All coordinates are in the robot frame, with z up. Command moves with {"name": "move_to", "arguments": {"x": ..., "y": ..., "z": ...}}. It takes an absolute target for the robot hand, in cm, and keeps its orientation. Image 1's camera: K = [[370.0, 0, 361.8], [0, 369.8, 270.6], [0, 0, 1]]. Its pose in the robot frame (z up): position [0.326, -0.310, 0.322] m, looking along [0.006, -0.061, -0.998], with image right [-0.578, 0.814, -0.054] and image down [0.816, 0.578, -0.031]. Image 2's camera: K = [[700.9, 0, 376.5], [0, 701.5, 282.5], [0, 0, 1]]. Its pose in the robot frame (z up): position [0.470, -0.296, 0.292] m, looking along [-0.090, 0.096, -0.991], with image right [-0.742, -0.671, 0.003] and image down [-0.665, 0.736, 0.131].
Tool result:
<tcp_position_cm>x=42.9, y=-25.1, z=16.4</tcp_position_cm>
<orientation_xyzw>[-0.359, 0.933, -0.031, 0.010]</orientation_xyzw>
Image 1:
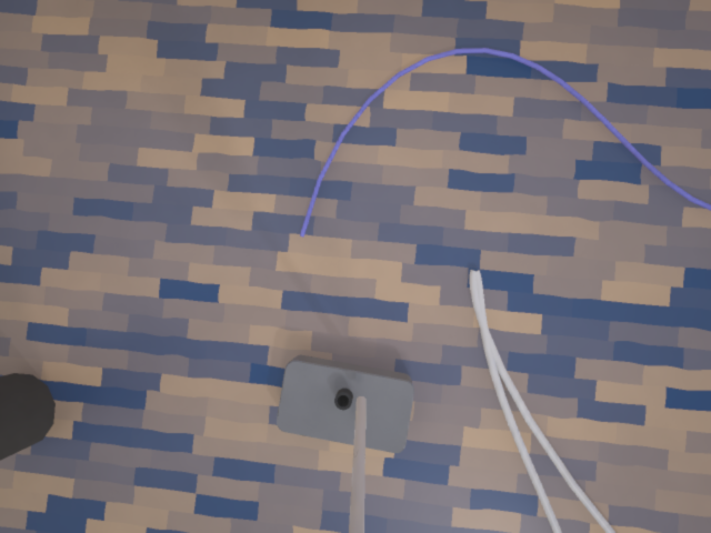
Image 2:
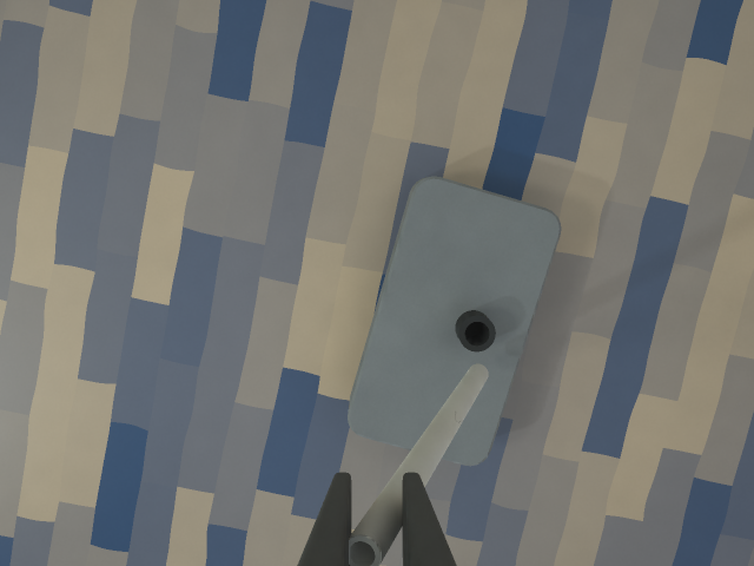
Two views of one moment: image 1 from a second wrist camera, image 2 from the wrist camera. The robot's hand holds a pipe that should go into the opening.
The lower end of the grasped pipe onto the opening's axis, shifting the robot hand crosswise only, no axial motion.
{"name": "move_to", "arguments": {"x": 43.8, "y": -26.1, "z": 16.4}}
